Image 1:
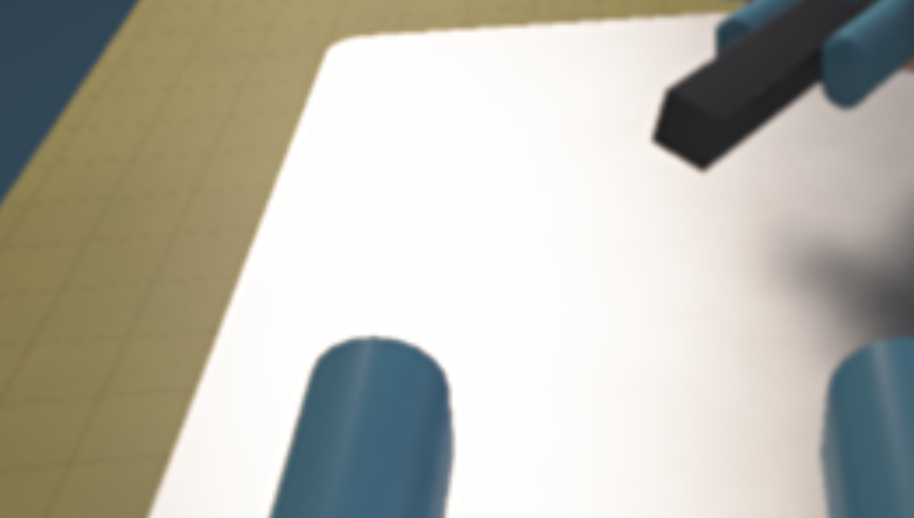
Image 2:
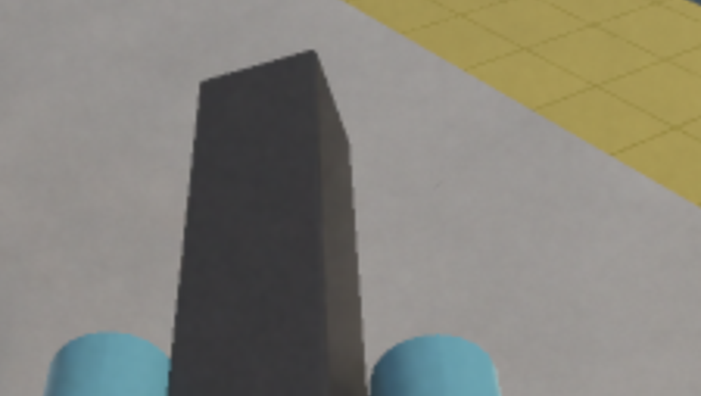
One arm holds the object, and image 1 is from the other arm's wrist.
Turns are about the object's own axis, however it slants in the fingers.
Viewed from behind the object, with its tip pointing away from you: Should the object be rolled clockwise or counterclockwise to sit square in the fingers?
clockwise
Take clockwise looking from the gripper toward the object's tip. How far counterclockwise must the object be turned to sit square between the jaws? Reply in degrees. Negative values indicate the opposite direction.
-19
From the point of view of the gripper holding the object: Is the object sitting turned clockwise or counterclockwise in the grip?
counterclockwise
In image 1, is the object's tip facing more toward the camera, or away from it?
toward
